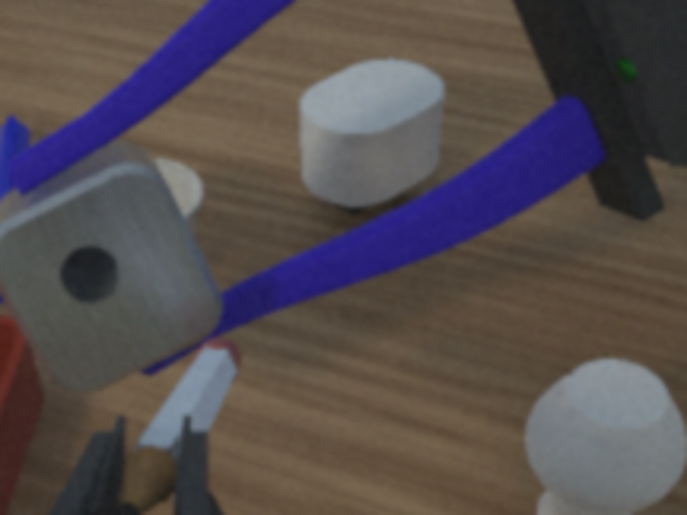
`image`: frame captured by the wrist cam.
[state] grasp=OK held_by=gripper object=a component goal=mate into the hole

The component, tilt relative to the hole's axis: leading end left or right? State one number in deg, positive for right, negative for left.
13
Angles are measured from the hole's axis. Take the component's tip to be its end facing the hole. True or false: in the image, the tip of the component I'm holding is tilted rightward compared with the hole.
True
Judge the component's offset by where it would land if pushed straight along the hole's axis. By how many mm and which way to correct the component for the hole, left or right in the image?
18 mm left
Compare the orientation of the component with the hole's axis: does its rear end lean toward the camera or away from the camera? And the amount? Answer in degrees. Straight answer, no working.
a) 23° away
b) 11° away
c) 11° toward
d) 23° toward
c
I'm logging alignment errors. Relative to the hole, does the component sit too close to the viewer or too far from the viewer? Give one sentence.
It sits too far from the viewer.
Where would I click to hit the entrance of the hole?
(90, 274)
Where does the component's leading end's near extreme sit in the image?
(216, 342)
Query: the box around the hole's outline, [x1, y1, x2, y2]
[60, 245, 119, 302]
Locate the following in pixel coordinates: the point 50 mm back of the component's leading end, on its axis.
(174, 435)
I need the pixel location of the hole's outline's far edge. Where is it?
(98, 301)
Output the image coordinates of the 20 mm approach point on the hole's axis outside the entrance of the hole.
(93, 305)
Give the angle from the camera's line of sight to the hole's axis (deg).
15°
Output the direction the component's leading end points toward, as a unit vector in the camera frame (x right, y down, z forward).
[0.13, -0.23, 0.97]
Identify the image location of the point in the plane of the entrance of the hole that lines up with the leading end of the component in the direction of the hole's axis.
(214, 346)
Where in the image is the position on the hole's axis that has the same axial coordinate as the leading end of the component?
(91, 285)
